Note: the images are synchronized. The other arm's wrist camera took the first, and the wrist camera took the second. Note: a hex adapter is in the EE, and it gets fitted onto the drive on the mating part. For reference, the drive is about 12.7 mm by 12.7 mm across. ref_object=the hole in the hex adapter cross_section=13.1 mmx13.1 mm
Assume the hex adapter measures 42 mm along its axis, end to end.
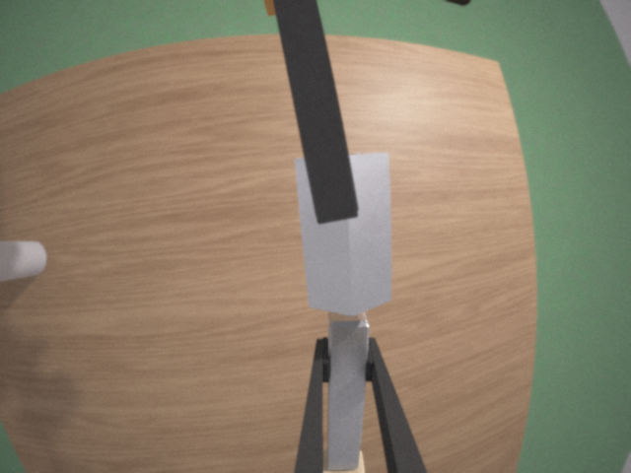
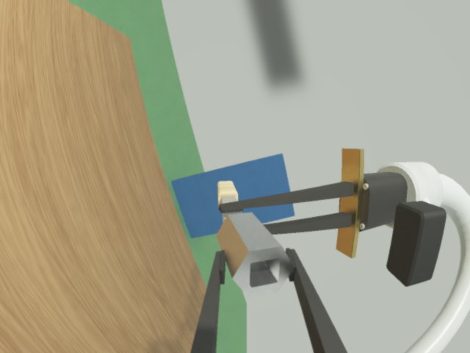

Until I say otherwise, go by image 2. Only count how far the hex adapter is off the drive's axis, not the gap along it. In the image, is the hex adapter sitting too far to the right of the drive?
Yes

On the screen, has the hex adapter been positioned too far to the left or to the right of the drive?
It has been positioned too far to the right.

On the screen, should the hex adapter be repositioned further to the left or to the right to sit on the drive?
It should be repositioned further to the left.

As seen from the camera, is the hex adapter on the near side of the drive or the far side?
far

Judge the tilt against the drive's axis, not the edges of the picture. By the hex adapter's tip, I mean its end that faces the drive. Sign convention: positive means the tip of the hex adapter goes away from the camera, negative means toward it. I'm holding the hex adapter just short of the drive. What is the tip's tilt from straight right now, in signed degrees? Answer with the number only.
-6

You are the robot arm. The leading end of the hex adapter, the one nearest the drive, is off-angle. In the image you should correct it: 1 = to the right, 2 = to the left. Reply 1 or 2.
1

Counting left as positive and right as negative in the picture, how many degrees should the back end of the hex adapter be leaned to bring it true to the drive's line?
7°

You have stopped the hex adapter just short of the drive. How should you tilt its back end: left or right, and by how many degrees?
Left, 7°
